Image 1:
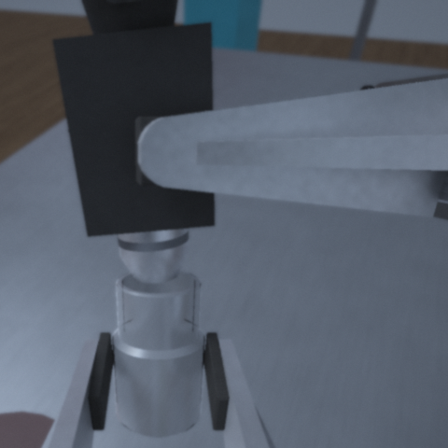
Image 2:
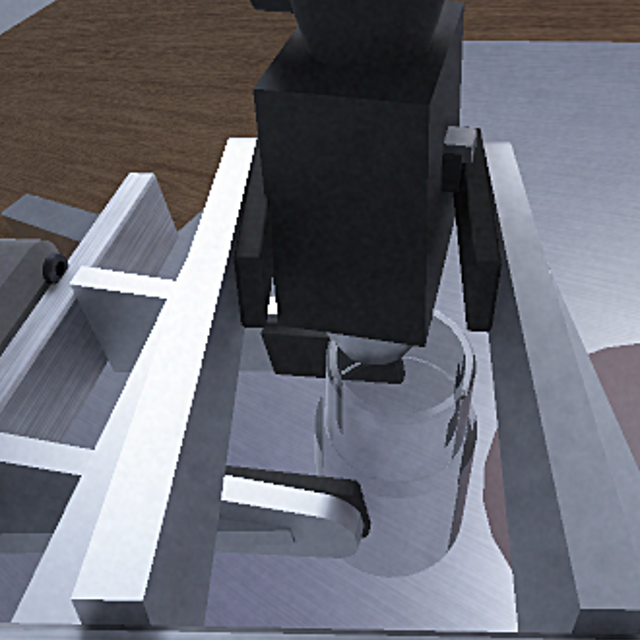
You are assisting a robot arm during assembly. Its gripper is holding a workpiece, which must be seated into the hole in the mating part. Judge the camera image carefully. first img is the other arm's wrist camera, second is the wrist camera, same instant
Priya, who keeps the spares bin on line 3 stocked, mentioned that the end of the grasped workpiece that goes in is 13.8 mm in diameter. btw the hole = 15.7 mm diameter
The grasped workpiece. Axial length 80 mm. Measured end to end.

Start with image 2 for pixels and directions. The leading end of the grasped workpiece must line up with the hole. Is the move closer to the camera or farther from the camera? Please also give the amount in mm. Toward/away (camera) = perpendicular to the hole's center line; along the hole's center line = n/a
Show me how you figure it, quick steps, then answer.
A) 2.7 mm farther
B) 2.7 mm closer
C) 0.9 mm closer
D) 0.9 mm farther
Image 2: leading end at [375, 336], hole at [401, 356]
Image 1: leading end at [156, 274], hole at [158, 280]
Let g be the gap along the axis, d the offset away from image 2's camera, and s the offset to the right in image 2
s ≈ -3.2 mm
In image 2 it looks 2.1 mm out along the axis: 0.62 g + 0.79 d + 0.02 s = 2.1
In image 1 it looks 1.2 mm out along the axis: 0.95 g - 0.05 d + 0.31 s = 1.2
Solving: g = 2.4 mm, d = 0.9 mm
Answer: C
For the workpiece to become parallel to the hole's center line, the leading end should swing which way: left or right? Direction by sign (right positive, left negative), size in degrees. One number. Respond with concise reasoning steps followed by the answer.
Leading end at [375, 336]
30 mm back along its center line: [370, 123]
If it were straight, that would be at [385, 140]
The difference has a component of 16.3 px left
At about 9.94 px/mm, that's 16.3 / 9.94 = 1.6 mm
Its back end leans asin(1.6 / 30) = 3° that way, so its leading end points right
Answer: -3
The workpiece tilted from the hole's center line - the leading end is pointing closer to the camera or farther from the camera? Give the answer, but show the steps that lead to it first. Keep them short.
Leading end at [375, 336]
30 mm back along its center line: [370, 123]
If it were straight, that would be at [385, 140]
The difference has a component of 17.3 px farther from the camera
At about 6.01 px/mm, that's 17.3 / 6.01 = 2.9 mm
Its back end leans asin(2.9 / 30) = 6° that way, so its leading end points closer to the camera
Answer: closer
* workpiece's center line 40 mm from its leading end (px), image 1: [133, 31]
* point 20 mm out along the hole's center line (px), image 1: [158, 180]
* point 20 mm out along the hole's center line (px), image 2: [410, 238]
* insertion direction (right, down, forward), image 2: [-0.03, 0.79, 0.61]
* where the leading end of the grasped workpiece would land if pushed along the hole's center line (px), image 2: [375, 349]
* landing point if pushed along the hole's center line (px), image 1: [156, 285]
